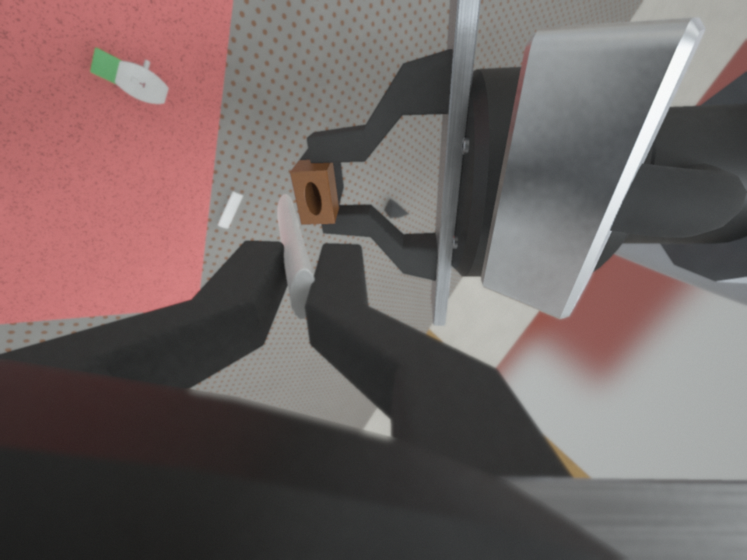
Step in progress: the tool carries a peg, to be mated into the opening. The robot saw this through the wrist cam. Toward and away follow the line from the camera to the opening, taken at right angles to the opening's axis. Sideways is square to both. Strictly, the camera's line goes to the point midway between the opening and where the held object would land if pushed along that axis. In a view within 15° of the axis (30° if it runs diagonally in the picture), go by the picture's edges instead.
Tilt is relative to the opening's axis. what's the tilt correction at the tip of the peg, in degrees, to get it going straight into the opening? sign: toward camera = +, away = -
+11°
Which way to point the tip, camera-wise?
Toward the camera.
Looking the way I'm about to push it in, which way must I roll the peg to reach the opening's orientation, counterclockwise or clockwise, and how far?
Counterclockwise, 13°.
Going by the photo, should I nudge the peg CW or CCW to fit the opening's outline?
Nudge it 13° CCW.
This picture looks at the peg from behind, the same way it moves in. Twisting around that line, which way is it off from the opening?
Clockwise.
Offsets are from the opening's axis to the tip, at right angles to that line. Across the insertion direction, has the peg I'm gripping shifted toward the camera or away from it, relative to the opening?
It has shifted toward the camera.
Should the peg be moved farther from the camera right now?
Yes
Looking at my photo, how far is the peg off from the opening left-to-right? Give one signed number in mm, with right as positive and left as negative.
-5.6 mm
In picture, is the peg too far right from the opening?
No
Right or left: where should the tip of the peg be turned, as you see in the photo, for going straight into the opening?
right
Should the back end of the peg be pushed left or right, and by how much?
Left, 14°
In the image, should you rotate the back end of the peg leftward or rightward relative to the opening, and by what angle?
Leftward, 14°
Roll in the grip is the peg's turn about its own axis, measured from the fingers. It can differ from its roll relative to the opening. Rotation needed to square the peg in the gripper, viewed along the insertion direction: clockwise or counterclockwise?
Counterclockwise
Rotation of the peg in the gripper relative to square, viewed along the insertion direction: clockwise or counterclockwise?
Clockwise
